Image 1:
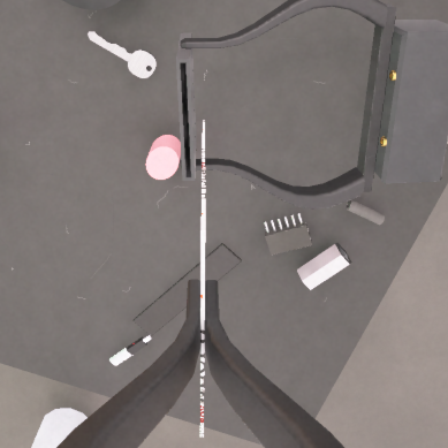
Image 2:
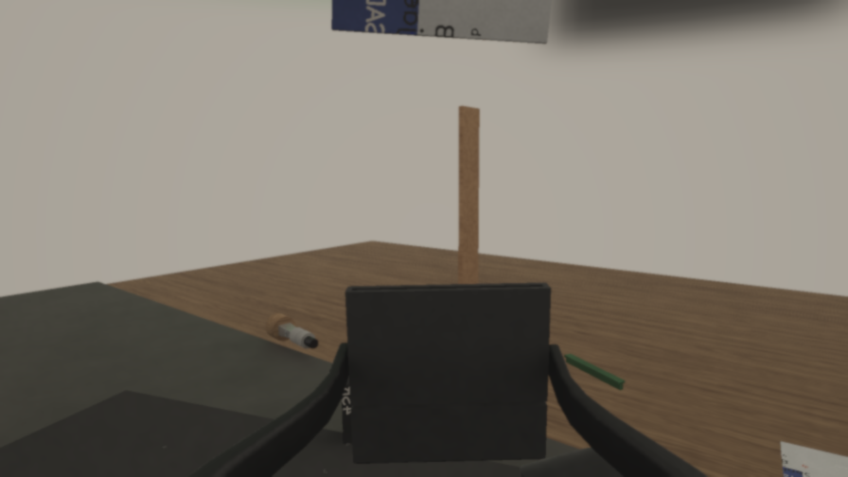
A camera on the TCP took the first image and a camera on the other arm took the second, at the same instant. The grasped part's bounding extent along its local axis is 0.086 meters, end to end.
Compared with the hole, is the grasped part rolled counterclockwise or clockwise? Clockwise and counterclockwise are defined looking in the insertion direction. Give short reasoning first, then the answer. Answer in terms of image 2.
Across its tip, its midline runs from [337, 30] to [541, 43]
Matched to the hole, that would run from [336, 29] to [540, 44]
So it's rolled about 2° clockwise
Answer: Clockwise
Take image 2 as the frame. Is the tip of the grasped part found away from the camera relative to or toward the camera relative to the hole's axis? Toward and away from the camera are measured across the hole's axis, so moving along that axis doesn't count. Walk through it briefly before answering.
Image 2: tip at [439, 37], hole at [447, 287]
Image 1: tip at [203, 193], hole at [185, 122]
Let g be the gap along the axis, d the offset away from image 2's camera, and s the offset to the right in image 2
s ≈ -1.8 mm
In image 2 it looks 62.3 mm out along the axis: 0.96 g + 0.29 d = 62.3
In image 1 it looks 8.4 mm across the axis (right is positive): -1.0 d - 0.08 s = 8.4
Solving: g = 67.4 mm, d = -8.3 mm
Answer: Toward
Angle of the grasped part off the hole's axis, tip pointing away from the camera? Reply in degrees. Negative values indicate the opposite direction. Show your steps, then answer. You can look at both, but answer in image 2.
If it were straight, the grasped part would be seen about 101° from end-on
It's seen about 101° from end-on
Its back end leans 101 - 101 = 0°
Answer: 0
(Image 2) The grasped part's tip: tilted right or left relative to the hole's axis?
Left
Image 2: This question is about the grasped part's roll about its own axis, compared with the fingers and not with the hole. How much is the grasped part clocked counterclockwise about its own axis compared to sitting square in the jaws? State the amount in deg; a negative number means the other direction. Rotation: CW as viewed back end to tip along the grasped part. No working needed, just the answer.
0
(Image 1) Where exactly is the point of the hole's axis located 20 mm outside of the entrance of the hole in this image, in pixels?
[184, 138]
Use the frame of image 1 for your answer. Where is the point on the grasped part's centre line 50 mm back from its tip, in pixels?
[203, 261]
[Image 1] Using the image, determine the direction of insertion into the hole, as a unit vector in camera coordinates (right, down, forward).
[0.02, -0.39, 0.92]
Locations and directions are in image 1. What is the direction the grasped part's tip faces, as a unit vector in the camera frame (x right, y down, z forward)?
[0.02, -0.32, 0.95]
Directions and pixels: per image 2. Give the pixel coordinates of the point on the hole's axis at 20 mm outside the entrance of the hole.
[447, 219]
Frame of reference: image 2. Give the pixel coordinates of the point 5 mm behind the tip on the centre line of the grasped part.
[440, 15]
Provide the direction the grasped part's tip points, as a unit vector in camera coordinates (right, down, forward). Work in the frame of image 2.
[-0.06, 0.98, 0.19]
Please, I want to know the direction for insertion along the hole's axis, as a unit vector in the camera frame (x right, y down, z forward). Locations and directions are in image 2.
[0.01, 0.98, 0.19]
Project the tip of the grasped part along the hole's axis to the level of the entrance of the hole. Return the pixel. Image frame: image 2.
[441, 295]
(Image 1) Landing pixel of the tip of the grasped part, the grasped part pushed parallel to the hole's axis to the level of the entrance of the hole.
[203, 126]
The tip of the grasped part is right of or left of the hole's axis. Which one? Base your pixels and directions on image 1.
Right
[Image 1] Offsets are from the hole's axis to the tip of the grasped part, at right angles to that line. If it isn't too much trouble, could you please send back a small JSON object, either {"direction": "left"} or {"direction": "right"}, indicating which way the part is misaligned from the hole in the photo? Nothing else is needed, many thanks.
{"direction": "right"}
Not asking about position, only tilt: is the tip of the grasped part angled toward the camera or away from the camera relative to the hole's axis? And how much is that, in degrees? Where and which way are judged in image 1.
Away, 4°
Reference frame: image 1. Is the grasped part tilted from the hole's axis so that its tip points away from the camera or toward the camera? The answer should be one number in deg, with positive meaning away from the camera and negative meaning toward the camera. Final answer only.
4
